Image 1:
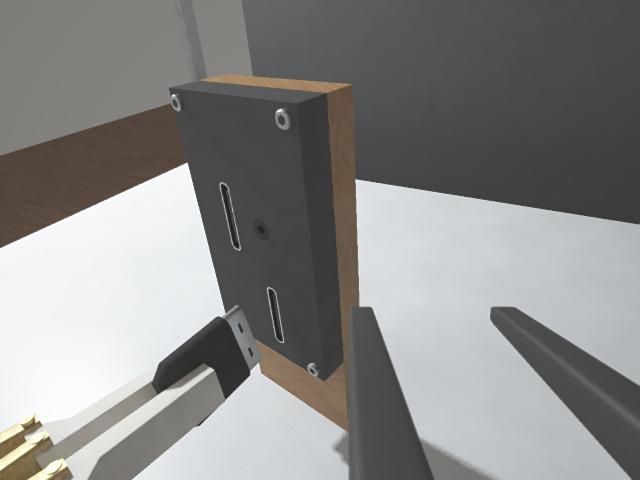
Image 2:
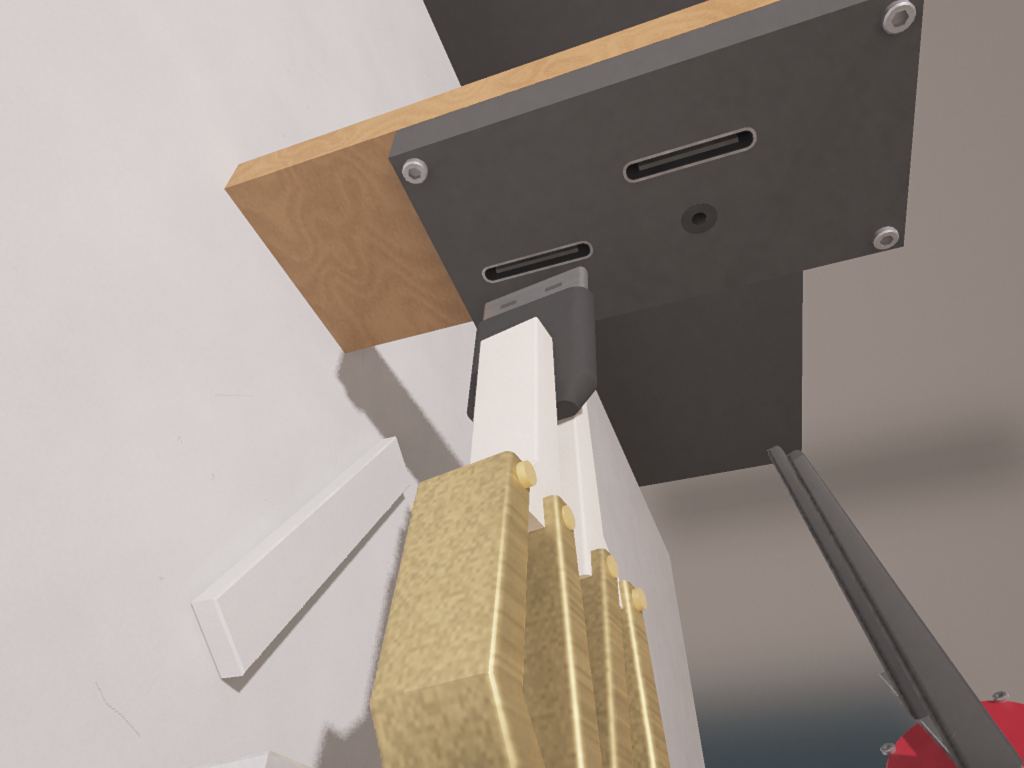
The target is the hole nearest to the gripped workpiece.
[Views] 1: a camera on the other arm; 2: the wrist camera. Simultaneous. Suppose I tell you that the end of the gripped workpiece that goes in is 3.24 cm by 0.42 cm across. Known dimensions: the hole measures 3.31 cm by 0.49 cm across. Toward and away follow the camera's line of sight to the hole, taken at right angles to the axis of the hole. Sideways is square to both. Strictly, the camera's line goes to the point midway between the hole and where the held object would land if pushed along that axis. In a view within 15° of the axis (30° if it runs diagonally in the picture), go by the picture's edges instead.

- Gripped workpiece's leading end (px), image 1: (249,332)
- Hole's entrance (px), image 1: (275,316)
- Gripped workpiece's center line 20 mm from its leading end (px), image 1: (217,361)
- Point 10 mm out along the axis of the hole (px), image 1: (260,327)
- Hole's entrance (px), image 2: (536,262)
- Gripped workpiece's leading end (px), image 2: (534,289)
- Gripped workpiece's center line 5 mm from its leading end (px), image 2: (534,301)
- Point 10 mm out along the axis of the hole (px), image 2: (536,283)
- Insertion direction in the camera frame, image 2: [0.02, -0.73, 0.69]
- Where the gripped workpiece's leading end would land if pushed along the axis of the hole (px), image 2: (534,257)
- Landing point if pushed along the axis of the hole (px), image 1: (273,314)
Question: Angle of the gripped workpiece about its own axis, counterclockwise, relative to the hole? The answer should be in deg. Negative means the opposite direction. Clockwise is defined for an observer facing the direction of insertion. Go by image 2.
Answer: 11
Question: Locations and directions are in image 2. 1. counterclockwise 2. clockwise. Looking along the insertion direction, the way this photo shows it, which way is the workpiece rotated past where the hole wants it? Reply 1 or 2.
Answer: 1
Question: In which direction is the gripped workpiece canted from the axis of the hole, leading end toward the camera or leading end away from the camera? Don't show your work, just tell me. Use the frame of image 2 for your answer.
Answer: Toward
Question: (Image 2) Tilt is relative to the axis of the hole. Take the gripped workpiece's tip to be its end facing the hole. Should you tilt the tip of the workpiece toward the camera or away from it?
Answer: away
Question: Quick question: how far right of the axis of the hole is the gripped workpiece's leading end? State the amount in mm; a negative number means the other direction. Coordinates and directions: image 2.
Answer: -1
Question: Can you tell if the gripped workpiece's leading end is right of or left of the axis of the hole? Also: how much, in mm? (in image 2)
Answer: Left, 1 mm
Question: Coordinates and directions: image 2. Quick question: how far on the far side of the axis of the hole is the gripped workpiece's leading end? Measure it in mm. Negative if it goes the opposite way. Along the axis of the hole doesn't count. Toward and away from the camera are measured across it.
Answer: -2
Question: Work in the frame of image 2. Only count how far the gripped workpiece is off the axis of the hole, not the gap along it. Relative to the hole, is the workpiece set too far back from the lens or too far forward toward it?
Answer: Too far forward toward the lens, 2 mm.
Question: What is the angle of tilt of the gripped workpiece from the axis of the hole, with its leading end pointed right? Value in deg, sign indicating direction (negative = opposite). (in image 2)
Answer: 2
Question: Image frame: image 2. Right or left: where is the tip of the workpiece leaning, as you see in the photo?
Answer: right
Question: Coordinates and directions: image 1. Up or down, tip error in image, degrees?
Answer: Up 4°
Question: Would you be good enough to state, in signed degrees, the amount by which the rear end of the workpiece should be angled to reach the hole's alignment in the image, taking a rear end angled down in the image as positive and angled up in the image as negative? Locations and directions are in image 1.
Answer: -4°
